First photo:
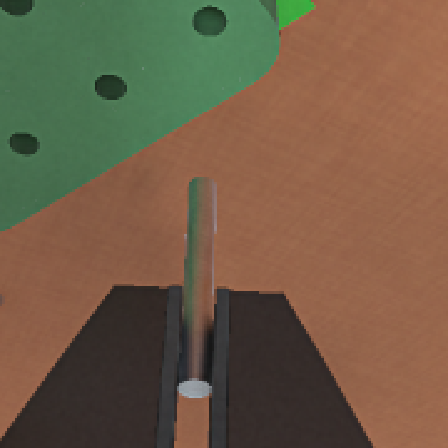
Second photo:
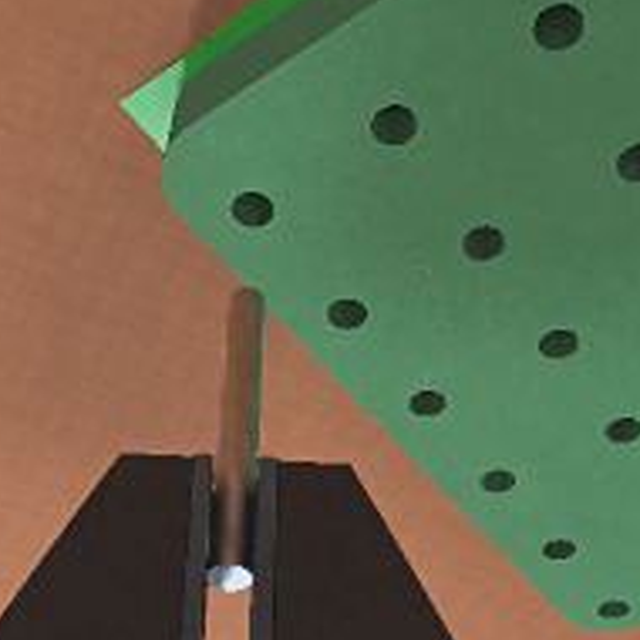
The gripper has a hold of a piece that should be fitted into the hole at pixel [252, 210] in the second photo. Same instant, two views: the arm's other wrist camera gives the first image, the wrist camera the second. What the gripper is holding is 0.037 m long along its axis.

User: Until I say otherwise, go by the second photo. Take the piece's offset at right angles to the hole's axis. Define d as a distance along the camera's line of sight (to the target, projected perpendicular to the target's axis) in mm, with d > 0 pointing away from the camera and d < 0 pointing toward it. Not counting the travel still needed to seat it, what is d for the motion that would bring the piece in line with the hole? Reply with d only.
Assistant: 9

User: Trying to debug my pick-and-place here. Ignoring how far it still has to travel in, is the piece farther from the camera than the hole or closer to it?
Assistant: Closer

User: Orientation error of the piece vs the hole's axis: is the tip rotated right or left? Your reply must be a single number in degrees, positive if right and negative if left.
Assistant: -1
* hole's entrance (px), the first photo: (209, 21)
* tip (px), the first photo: (202, 186)
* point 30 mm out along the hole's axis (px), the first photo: (210, 142)
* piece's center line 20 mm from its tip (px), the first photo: (198, 284)
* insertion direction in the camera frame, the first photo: [-0.01, -0.77, 0.64]
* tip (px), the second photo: (247, 300)
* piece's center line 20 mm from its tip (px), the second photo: (238, 435)
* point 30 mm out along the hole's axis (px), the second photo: (236, 359)
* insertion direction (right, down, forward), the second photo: [0.05, -0.71, 0.70]
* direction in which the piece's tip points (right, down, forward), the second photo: [0.03, -0.74, 0.67]
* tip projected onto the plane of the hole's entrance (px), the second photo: (262, 153)
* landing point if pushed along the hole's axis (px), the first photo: (202, 65)
